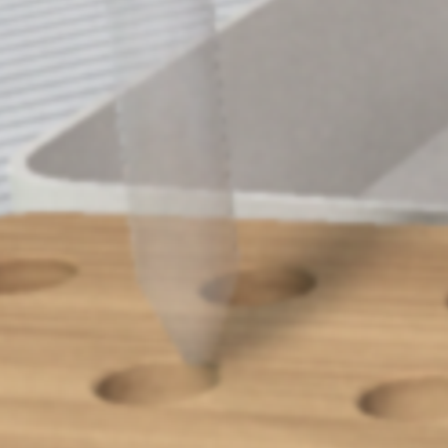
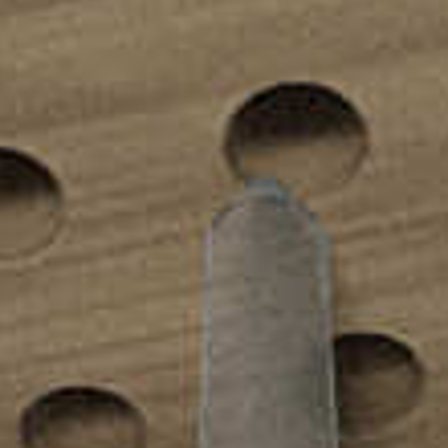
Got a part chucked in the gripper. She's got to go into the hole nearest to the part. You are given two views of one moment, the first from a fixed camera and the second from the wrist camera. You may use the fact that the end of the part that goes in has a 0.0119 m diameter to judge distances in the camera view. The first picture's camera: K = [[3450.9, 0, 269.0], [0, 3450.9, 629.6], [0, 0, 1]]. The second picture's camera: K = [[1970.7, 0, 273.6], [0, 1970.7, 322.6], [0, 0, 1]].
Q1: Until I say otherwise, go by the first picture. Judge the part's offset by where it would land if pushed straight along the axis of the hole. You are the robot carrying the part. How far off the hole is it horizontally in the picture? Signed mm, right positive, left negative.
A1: +4.9 mm
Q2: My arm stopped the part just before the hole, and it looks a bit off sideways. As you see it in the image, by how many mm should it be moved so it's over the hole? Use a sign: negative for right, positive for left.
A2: +4.9 mm
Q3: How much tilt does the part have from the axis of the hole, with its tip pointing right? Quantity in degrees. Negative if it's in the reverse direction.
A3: 0
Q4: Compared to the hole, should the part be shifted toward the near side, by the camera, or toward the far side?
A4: Toward the near side, 1.1 mm.
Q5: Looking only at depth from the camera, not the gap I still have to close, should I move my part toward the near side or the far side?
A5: Toward the near side.
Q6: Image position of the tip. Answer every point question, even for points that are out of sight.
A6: [197, 360]
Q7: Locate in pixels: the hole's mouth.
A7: [156, 380]
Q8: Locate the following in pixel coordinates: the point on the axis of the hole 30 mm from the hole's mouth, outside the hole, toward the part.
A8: [129, 130]
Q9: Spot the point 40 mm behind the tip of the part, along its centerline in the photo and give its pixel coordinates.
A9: [161, 24]
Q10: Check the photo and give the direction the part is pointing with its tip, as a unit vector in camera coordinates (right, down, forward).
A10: [0.09, 0.90, 0.43]
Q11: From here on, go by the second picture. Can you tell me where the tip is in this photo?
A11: [265, 186]
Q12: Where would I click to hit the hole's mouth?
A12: [296, 147]
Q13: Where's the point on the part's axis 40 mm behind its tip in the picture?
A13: [268, 435]
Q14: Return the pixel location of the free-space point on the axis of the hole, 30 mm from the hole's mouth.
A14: [302, 321]
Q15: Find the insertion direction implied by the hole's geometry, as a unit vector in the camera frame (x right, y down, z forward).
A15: [-0.01, -0.60, 0.80]
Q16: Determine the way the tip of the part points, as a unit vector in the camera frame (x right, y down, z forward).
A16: [-0.01, -0.60, 0.80]
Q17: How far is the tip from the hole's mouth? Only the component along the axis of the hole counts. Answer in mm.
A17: 1.4 mm
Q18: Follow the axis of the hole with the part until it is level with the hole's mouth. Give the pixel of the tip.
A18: [265, 179]
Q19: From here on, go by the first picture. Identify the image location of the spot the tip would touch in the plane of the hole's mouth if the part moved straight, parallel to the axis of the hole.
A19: [198, 372]
